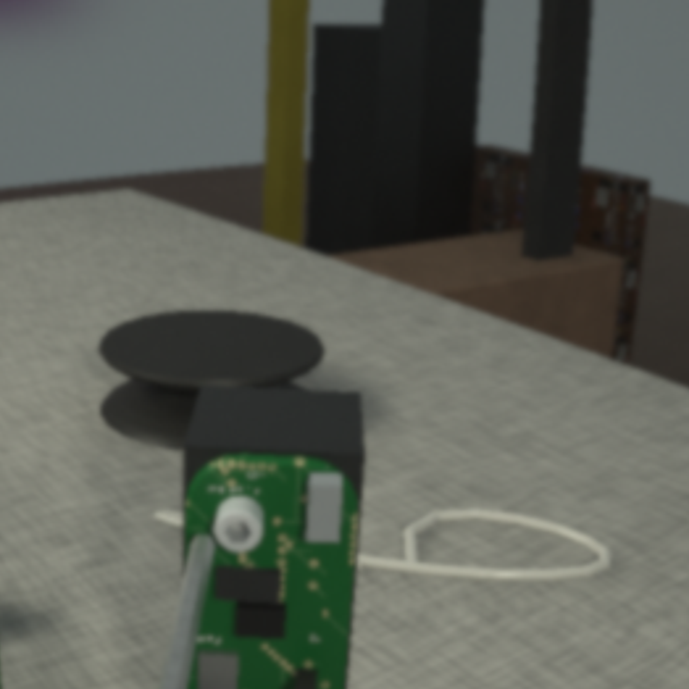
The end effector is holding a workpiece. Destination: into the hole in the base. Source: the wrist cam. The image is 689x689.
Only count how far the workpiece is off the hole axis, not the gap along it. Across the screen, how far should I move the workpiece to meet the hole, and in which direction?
5.1 mm to the right
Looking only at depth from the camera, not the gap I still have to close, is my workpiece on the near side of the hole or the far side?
It's on the far side.
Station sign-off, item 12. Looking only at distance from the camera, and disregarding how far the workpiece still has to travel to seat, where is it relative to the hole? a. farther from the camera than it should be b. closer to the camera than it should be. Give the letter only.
a
